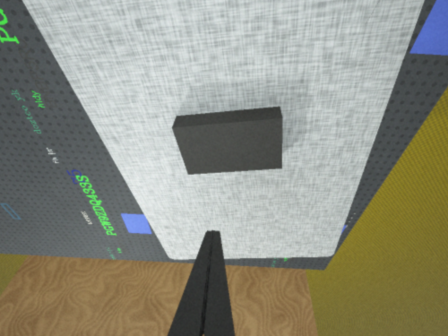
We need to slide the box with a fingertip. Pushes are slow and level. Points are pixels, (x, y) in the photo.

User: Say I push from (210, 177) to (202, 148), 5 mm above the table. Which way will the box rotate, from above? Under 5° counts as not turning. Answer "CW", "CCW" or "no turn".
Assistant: CW
